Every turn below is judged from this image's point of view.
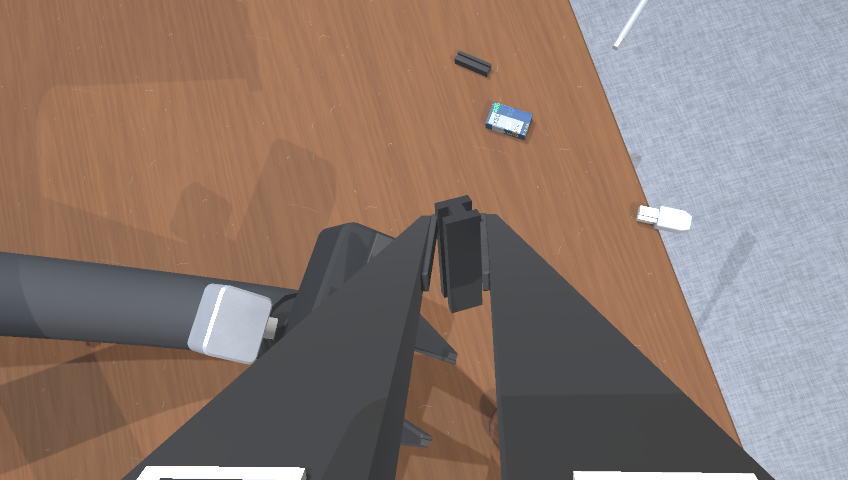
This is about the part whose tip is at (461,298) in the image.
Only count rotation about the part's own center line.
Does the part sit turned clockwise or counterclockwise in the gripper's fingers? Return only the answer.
Counterclockwise
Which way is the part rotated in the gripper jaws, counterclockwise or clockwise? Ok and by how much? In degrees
Counterclockwise, 20°
